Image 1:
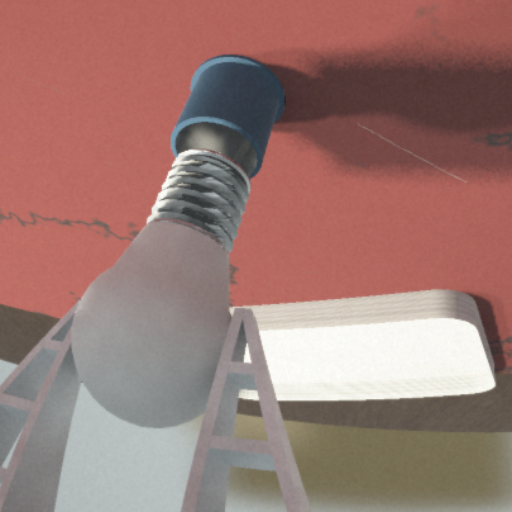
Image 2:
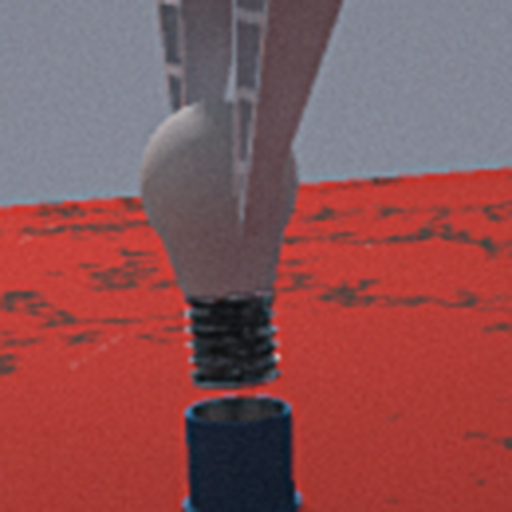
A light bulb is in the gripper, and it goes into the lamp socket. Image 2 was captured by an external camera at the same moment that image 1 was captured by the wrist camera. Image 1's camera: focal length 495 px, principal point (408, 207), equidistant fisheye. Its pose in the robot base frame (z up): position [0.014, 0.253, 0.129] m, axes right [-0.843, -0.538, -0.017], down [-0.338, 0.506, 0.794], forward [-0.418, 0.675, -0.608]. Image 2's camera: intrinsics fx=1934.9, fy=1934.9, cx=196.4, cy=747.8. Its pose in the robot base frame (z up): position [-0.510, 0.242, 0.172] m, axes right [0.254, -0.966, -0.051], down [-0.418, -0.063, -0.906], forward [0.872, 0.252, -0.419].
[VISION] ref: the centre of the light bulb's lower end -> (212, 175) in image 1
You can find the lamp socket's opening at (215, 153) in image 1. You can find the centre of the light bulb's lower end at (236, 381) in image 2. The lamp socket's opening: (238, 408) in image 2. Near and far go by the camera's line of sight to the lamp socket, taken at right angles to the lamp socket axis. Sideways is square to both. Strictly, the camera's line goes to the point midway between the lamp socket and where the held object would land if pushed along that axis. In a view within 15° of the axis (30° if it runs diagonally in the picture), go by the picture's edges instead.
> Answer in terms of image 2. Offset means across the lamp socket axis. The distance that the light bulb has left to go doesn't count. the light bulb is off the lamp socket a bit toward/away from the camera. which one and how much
toward, 2 mm

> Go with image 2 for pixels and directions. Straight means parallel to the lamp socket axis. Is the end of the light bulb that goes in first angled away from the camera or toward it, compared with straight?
toward

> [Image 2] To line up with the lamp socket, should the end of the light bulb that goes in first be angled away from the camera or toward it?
away

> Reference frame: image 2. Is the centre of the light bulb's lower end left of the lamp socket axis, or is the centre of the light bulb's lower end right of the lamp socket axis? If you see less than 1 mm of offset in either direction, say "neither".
neither
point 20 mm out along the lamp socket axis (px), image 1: (197, 204)
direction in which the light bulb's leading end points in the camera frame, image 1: [0.09, -0.81, 0.59]
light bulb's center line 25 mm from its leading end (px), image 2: (228, 290)
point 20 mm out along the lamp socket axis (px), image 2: (235, 338)
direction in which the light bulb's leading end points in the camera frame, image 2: [0.09, 0.93, 0.36]
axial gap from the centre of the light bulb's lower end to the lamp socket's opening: 8 mm
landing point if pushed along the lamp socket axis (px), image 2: (237, 410)
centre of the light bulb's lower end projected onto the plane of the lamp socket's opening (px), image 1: (219, 155)
